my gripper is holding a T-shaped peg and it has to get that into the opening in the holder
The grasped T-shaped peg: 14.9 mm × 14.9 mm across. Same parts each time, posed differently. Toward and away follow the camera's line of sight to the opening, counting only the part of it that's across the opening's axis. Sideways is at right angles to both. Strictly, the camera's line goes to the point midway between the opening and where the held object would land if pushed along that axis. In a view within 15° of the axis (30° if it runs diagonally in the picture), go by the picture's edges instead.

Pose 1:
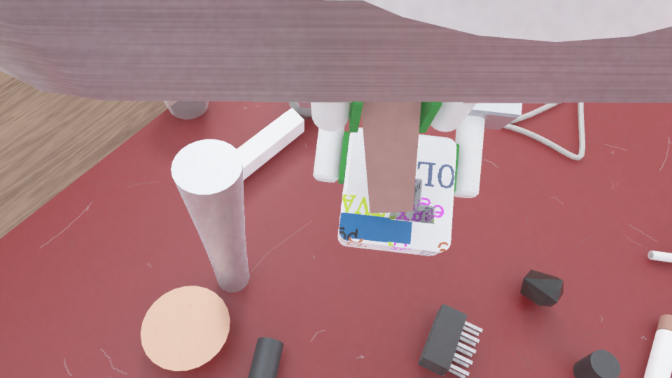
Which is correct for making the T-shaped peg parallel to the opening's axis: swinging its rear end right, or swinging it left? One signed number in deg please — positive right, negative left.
7
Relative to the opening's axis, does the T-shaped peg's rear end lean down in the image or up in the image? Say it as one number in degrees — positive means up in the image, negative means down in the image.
18
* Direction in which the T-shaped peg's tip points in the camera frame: [0.10, 0.51, 0.86]

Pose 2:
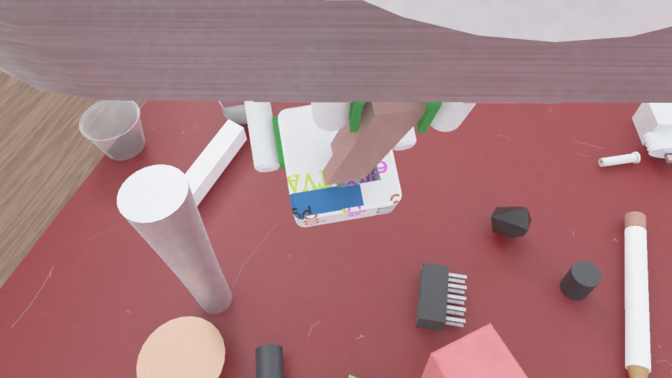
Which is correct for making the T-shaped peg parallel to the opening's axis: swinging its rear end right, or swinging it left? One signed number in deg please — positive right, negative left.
-10
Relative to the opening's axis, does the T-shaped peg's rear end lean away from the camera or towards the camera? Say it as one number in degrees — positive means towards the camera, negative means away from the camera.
-4
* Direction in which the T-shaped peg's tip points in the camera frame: [-0.21, 0.27, 0.94]

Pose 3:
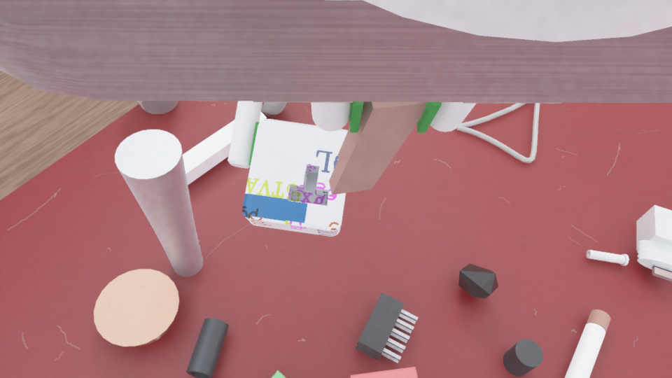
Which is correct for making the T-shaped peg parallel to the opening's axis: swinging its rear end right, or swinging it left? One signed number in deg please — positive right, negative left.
-9
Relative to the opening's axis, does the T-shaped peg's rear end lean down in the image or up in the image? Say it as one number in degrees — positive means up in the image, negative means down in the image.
7
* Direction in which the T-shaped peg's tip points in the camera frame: [-0.17, 0.35, 0.92]

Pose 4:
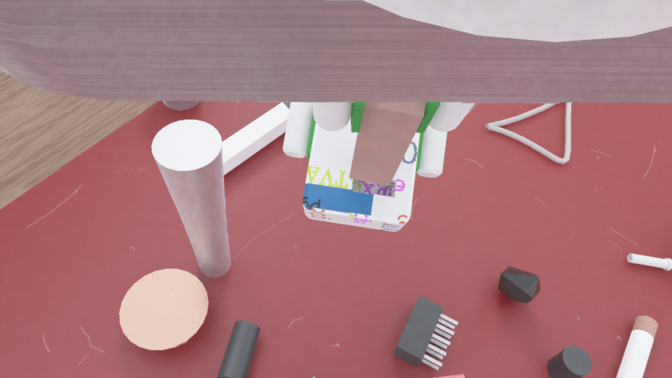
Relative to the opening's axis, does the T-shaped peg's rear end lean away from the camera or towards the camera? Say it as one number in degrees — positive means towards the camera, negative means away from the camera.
-1
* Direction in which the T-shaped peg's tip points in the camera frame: [-0.03, 0.27, 0.96]

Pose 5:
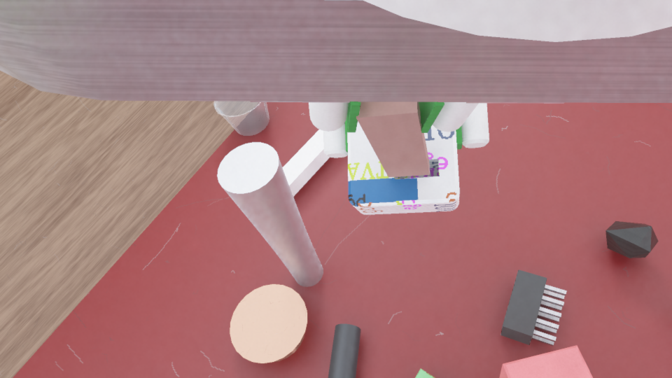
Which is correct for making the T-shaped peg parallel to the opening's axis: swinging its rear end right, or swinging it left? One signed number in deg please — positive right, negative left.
0
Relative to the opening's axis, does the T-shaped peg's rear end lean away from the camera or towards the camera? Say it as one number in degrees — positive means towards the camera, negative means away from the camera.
0
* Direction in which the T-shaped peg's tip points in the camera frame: [0.23, 0.22, 0.95]

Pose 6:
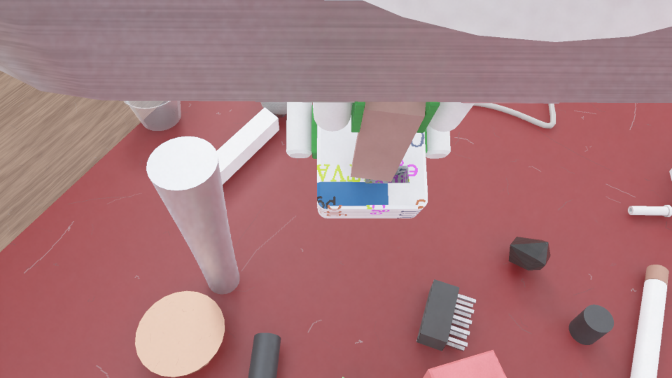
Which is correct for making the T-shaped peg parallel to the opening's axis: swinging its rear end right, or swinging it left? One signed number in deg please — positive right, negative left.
0
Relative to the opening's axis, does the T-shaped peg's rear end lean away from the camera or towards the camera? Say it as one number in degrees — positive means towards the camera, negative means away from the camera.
0
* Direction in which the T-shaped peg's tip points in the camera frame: [-0.02, 0.24, 0.97]
